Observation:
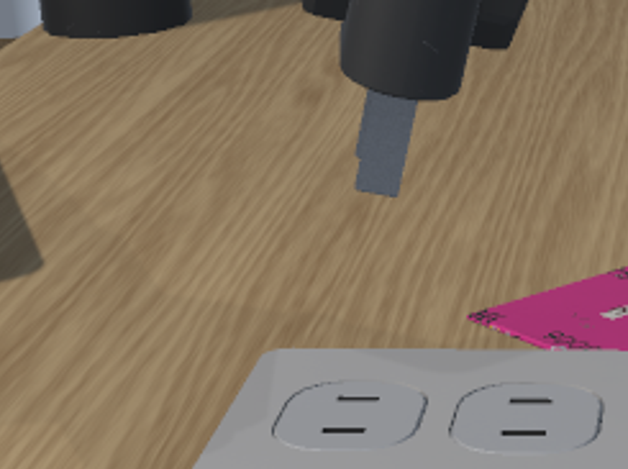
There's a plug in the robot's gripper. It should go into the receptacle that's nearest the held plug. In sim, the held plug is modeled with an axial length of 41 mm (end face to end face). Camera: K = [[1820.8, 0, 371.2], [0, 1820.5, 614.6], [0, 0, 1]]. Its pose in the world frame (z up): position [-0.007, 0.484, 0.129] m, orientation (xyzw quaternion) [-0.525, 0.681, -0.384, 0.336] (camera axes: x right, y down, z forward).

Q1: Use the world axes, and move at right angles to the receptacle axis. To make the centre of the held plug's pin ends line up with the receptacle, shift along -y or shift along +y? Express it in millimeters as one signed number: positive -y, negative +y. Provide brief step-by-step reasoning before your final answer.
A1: Move right ≈ -5.9 mm, along [-0.20, -0.98, 0.00]
Move farther from the camera ≈ 0.1 mm, along [0.98, -0.20, 0.00]
y: -5.9 × -0.98 + 0.1 × -0.2 = 5.8 mm
Answer: -5.8
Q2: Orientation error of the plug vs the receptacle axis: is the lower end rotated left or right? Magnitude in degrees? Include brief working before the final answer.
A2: Lower end at (375, 176)
20 mm back along its center line: (402, 42)
If it were straight, that would be at (368, 36)
The difference has a component of 33.8 px right
At about 7.09 px/mm, that's 33.8 / 7.09 = 4.8 mm
Its top leans asin(4.8 / 20) = 14° that way, so its lower end points left
Answer: Left, 14 deg
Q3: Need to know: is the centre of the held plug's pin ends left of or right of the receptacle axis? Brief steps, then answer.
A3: Lower end at (375, 176), receptacle at (350, 414)
Gap along the axis ≈ 37.3 mm
Pushed straight in, it lands at (388, 412)
Its miss has a component of 37.4 px right
Scale that way ≈ 6.39 px/mm
Offset = 37.4 / 6.39 = 5.9 mm
Answer: Right
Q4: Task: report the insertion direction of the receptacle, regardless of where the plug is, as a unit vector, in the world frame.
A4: [0.00, 0.00, -1.00]
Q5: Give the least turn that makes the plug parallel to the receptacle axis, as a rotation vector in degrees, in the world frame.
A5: [-12, 9, 0]
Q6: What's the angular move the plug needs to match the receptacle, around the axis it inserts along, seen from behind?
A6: 10 degrees clockwise
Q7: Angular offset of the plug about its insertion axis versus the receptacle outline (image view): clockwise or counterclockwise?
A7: counterclockwise
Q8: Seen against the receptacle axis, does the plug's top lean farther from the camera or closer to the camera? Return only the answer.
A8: Closer
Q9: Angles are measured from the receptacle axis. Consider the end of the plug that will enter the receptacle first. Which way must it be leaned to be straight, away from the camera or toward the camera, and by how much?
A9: Toward the camera, 7°
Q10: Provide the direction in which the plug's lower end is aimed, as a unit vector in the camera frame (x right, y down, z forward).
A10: [-0.19, 0.80, 0.56]
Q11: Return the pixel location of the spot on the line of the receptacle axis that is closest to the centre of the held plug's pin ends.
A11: (335, 178)
